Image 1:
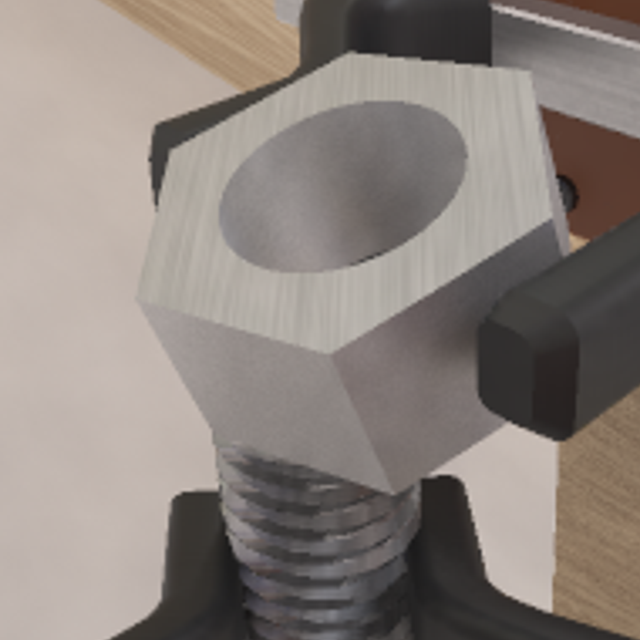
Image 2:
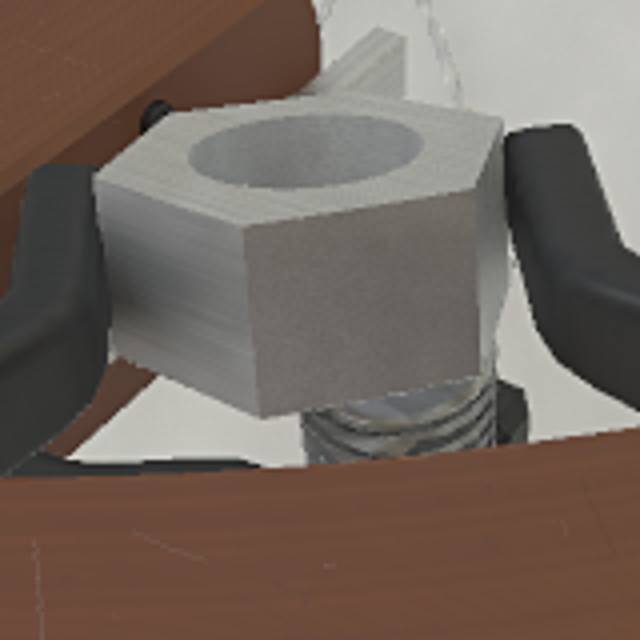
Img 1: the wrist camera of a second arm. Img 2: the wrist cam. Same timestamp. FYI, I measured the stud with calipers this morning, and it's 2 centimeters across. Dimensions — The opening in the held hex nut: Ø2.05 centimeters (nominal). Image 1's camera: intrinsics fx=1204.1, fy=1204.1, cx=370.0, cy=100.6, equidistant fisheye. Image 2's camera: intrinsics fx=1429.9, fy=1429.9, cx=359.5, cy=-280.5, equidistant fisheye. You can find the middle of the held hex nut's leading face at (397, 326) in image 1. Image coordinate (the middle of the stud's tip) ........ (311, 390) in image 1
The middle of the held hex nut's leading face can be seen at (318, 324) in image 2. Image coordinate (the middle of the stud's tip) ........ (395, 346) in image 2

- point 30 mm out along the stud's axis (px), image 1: (290, 88)
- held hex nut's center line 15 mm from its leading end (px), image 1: (347, 199)
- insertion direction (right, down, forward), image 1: [0.04, 0.92, 0.38]
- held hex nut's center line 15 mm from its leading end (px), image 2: (307, 170)
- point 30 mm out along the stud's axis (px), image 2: (382, 95)
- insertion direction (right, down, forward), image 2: [0.05, 0.94, 0.34]
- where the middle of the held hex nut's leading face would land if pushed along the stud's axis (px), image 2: (324, 385)
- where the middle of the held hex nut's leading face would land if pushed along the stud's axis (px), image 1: (399, 401)
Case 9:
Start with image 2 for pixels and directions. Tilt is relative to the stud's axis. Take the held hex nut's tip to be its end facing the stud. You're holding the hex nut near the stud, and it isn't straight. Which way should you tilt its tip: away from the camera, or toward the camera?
away
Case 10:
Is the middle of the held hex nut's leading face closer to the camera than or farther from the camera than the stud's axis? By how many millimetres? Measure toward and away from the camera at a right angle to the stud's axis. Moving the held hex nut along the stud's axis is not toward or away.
closer, 5 mm
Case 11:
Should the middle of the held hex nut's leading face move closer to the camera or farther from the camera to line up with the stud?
farther
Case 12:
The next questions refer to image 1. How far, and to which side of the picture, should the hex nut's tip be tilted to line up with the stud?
15° to the left
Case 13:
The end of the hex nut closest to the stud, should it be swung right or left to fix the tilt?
It should be swung left.
